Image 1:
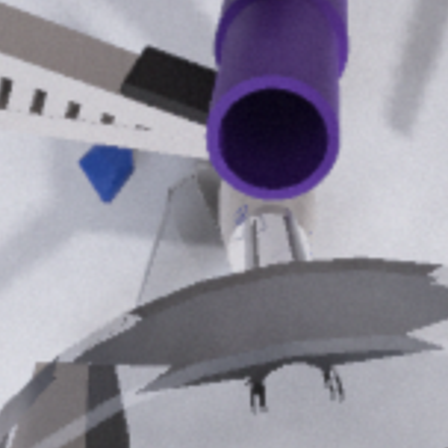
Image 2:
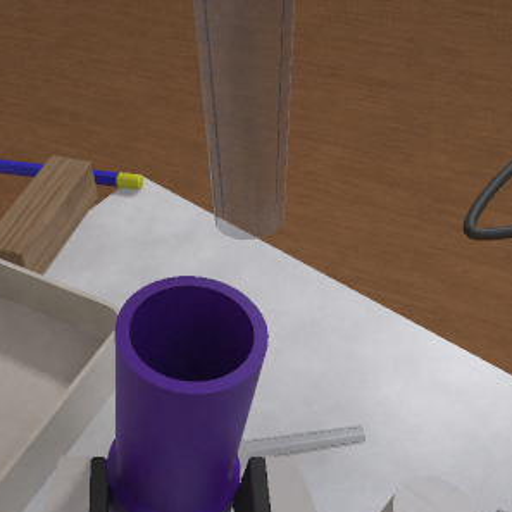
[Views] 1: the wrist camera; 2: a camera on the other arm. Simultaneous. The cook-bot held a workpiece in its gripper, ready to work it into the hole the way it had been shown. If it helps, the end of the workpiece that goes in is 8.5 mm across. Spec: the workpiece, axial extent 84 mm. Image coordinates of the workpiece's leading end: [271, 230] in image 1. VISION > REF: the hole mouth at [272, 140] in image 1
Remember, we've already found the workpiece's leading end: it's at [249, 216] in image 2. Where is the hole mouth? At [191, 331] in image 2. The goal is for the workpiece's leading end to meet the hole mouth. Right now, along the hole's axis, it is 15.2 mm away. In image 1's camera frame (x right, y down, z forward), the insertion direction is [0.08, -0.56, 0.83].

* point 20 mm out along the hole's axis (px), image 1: [266, 213]
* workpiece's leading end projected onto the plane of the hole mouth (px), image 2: [229, 318]
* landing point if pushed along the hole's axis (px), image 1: [275, 174]

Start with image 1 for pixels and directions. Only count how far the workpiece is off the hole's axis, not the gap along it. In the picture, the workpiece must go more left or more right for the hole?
More left

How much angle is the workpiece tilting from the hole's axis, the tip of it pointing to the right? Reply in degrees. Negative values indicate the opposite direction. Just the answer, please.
-4.8

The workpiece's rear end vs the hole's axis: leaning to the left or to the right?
right

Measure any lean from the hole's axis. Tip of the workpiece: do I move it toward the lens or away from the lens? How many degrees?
Toward the lens, 9.0°

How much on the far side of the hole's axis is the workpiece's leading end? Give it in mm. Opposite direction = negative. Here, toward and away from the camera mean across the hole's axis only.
+4.9

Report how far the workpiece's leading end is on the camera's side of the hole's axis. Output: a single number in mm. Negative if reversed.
-4.9

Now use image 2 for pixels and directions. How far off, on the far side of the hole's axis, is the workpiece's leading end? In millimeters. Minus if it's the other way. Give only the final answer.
+2.8

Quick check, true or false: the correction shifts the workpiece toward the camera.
True
